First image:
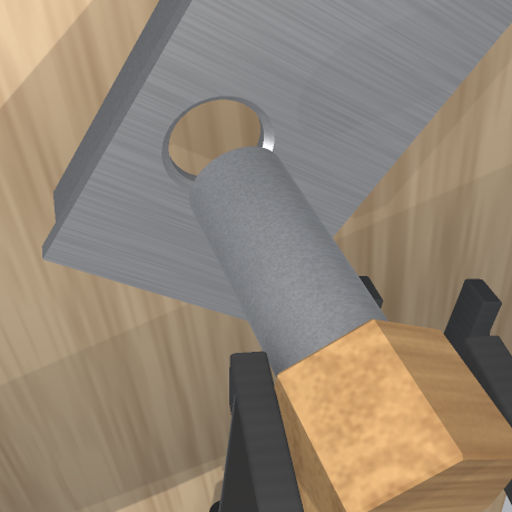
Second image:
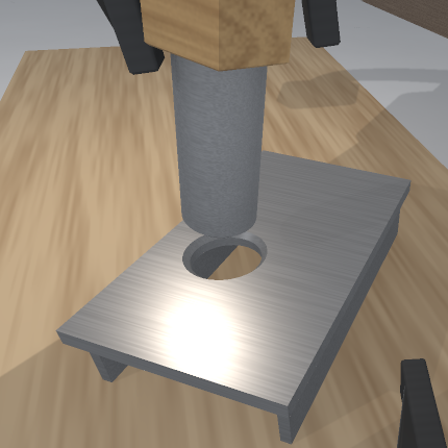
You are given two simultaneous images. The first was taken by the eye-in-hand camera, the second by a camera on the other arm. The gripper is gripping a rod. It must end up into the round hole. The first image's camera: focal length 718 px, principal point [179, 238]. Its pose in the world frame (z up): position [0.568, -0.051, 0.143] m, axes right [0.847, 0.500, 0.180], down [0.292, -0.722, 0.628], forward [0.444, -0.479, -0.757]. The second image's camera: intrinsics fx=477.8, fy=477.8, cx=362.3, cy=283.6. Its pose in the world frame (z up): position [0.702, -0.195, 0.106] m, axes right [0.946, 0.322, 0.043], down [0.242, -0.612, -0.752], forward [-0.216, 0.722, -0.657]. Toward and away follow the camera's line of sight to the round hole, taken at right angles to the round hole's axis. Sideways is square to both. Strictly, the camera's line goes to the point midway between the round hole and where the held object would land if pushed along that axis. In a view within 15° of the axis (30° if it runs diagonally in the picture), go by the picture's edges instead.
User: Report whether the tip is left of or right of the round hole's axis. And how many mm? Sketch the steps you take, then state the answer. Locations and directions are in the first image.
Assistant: Tip at [232, 180], round hole at [218, 147]
Gap along the axis ≈ 11.6 mm
Pushed straight in, it lands at [219, 148]
Its miss has a component of 0.8 px right
Scale that way ≈ 4.94 px/mm
Offset = 0.8 / 4.94 = 0.2 mm
Answer: 0.2 mm right
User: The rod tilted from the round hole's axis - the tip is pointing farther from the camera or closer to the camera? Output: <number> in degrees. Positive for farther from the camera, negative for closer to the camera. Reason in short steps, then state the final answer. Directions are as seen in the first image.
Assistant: If it were straight, the rod would be seen about 38° from end-on
It's seen about 47° from end-on
Its tail end leans 47 - 38 = 9° farther from the camera, so its tip points closer to the camera
Answer: -9
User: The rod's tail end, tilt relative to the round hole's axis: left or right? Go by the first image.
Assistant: Right
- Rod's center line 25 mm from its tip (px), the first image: [288, 274]
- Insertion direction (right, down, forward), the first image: [-0.18, -0.63, 0.76]
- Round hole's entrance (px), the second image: [225, 253]
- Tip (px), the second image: [219, 219]
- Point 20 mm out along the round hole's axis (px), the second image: [214, 191]
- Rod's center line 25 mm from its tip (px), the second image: [220, 135]
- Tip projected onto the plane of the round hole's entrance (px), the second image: [226, 253]
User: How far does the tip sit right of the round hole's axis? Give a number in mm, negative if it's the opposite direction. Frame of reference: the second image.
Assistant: 0.2
